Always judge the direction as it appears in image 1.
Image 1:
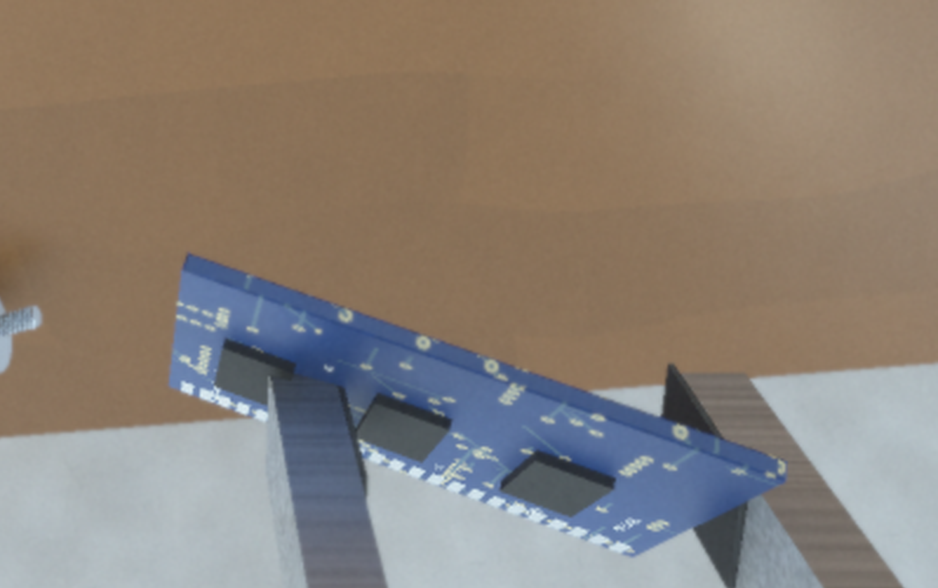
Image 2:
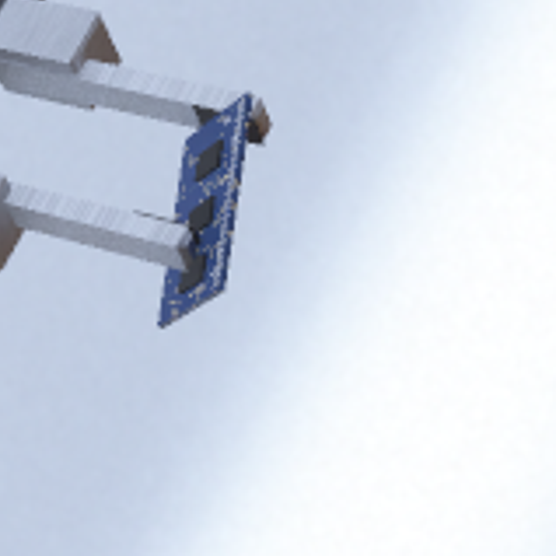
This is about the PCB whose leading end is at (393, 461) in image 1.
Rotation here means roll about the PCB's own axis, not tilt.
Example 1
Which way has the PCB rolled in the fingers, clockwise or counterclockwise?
clockwise
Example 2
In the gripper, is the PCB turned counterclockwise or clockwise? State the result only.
clockwise
